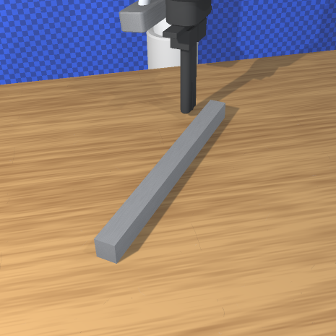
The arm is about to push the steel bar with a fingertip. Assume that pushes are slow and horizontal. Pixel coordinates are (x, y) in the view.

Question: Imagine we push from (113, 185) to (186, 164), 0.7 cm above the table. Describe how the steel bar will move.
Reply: It slides along with almost no turn.
